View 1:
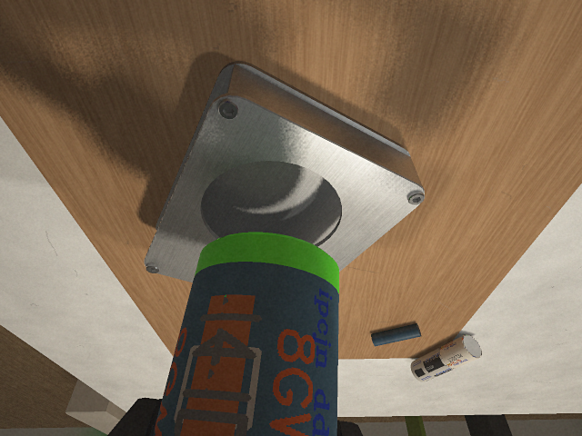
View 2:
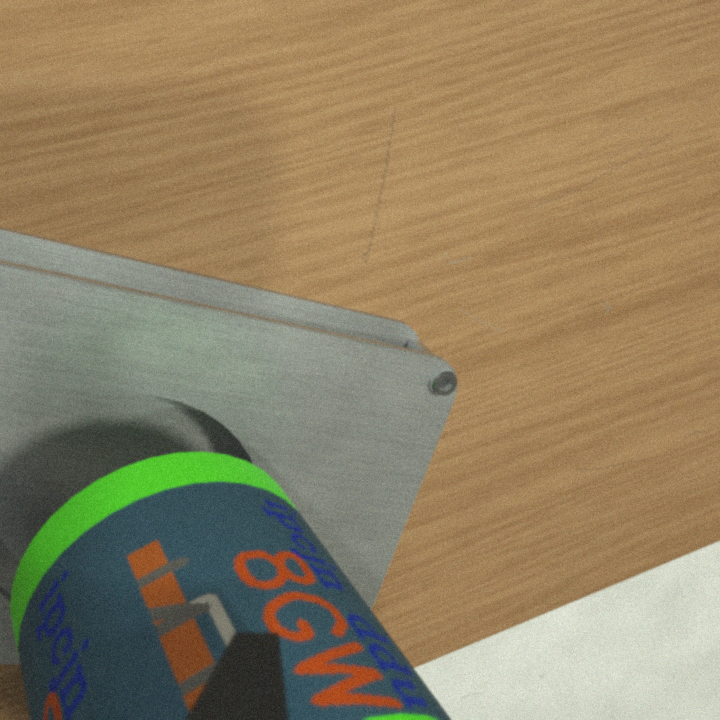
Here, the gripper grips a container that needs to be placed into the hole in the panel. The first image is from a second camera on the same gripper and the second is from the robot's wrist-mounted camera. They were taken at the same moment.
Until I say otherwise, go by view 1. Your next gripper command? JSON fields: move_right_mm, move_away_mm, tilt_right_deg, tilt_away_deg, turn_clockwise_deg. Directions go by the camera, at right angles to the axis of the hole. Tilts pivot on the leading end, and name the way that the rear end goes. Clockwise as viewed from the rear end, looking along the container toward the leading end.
{"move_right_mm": 0.0, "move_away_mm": -6.7, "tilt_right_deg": 5, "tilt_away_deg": -10, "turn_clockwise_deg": 0}

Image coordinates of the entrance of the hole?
x=271, y=216

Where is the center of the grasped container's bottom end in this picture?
x=270, y=264

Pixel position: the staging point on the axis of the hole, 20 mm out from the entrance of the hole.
x=270, y=253

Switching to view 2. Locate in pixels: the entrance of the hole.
x=124, y=519

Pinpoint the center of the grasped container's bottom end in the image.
x=162, y=568

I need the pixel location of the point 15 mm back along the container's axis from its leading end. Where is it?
x=185, y=619

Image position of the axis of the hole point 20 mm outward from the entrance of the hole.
x=128, y=576

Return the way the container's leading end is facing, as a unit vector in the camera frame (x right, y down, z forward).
[-0.48, -0.42, 0.77]

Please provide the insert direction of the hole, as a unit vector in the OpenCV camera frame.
[-0.31, -0.39, 0.87]

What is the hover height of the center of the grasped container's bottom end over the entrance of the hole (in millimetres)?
20.7

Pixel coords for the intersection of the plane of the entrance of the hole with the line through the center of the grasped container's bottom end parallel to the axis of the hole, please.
x=154, y=511

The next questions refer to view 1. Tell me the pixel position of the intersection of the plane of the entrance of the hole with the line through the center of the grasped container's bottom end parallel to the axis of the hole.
x=271, y=226

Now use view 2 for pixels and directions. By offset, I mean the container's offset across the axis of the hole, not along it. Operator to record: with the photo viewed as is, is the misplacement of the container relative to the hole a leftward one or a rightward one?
Rightward

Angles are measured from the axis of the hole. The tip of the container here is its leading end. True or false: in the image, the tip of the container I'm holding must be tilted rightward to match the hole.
True

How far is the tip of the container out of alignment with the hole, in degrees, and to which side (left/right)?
11 degrees, left
